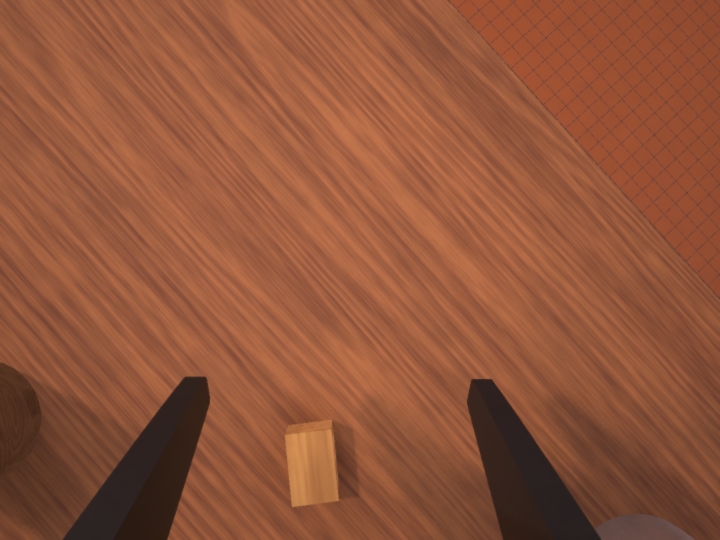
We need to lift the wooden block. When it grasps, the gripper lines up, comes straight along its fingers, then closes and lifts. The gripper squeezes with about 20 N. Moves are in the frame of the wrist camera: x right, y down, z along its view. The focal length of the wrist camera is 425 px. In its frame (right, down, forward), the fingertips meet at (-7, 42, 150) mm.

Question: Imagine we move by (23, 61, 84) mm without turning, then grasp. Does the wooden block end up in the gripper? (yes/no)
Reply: no

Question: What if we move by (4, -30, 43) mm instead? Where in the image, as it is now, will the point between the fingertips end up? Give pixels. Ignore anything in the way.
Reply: (353, 297)

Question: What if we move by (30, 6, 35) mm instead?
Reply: (413, 380)

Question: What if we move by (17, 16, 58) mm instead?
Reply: (381, 388)

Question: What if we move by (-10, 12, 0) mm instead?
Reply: (313, 423)

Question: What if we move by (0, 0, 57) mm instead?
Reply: (345, 356)

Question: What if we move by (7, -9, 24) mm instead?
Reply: (361, 350)

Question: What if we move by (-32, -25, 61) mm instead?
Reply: (281, 305)

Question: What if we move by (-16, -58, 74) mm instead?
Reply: (315, 239)
